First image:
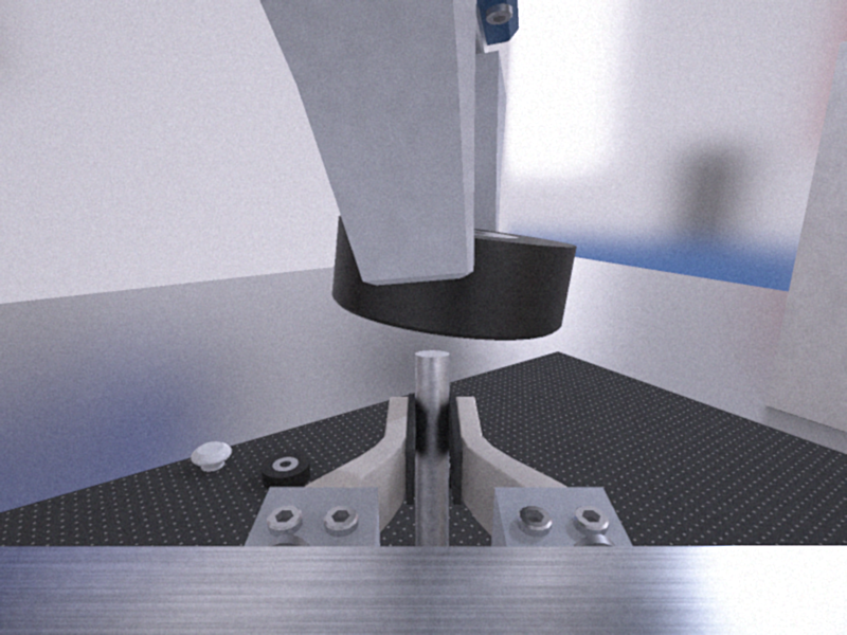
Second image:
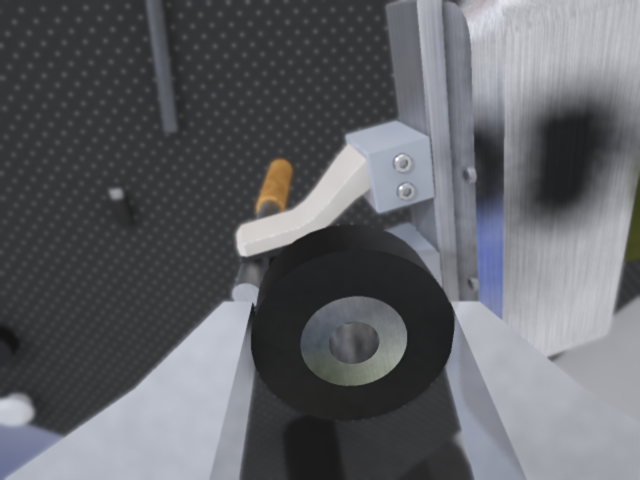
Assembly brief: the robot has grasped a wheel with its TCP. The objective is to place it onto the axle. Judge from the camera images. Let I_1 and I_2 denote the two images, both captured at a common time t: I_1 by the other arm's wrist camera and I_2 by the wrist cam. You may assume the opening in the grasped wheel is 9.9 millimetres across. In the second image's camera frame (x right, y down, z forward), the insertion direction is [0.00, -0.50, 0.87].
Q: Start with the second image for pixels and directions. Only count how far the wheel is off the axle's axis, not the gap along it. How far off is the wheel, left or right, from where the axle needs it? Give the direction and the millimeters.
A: 24.0 mm right

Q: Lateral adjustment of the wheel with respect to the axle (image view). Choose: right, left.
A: Left

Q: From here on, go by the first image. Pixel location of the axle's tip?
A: [432, 353]

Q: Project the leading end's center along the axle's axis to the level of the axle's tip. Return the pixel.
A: [445, 382]

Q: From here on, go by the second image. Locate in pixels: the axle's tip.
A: [247, 295]

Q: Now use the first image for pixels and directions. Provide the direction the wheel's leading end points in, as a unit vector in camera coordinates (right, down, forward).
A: [-0.12, 0.97, 0.22]

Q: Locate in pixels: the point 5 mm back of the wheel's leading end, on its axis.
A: [449, 281]

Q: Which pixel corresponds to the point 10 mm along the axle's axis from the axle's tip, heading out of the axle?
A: [432, 310]

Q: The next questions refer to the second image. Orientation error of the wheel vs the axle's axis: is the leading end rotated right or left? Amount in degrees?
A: Left, 2.9 deg

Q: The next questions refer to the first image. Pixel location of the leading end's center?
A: [445, 309]

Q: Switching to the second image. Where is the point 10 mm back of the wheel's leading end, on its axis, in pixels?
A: [351, 331]

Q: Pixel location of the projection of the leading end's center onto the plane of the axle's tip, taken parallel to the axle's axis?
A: [343, 272]

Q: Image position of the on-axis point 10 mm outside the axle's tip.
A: [240, 321]

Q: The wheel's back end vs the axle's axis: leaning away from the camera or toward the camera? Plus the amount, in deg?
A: Toward, 8.5 deg

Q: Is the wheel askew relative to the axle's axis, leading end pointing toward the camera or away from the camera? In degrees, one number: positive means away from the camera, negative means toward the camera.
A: 8.5

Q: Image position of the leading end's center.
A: [345, 305]

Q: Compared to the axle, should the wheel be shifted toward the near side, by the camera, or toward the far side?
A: Toward the far side, 10.5 mm.

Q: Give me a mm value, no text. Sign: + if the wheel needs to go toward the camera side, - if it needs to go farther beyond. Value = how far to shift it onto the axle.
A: -10.5
